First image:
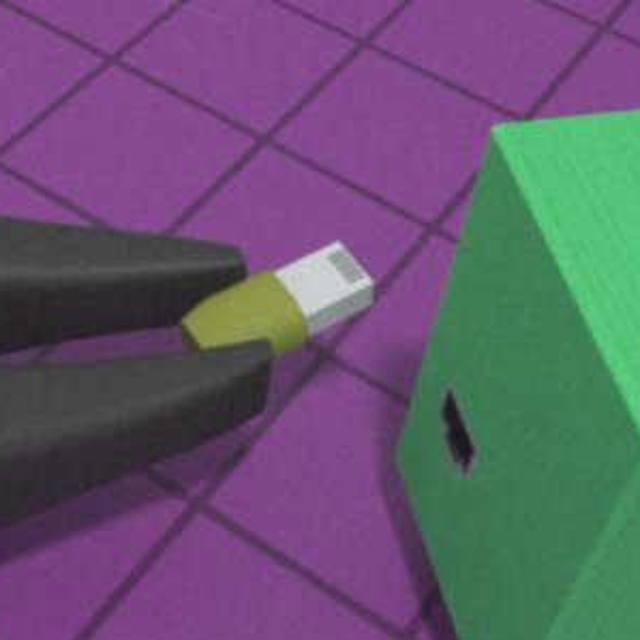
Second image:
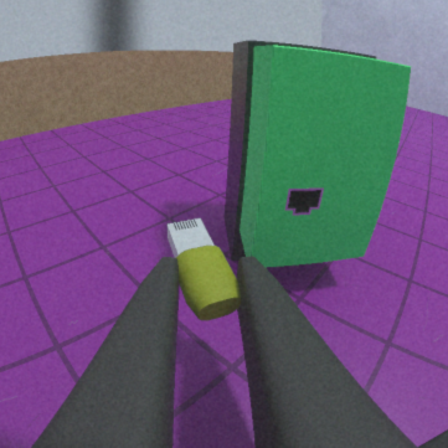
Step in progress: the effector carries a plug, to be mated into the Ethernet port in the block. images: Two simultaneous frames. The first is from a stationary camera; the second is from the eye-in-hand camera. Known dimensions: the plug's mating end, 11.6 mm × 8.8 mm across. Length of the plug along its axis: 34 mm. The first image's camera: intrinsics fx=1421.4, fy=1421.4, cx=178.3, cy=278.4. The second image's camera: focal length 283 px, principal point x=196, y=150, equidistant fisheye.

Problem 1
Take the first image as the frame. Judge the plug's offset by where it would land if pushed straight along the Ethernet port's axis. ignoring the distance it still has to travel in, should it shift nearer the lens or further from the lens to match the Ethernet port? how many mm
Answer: nearer the lens, 32.8 mm
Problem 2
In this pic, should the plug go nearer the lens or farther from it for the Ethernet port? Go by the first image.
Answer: Nearer
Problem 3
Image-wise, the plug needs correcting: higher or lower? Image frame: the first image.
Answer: Lower
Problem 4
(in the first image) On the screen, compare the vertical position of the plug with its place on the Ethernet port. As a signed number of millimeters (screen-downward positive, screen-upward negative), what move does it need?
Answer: +29.6 mm
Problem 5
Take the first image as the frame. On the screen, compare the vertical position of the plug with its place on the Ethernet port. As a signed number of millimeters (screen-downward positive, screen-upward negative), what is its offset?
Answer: -29.6 mm
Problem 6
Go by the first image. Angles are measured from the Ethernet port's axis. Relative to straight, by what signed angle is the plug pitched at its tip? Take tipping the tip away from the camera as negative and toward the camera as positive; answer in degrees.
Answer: -5°
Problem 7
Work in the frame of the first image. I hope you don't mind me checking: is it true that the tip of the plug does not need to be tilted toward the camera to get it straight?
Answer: No
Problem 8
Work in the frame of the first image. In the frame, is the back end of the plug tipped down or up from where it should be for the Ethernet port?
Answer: down
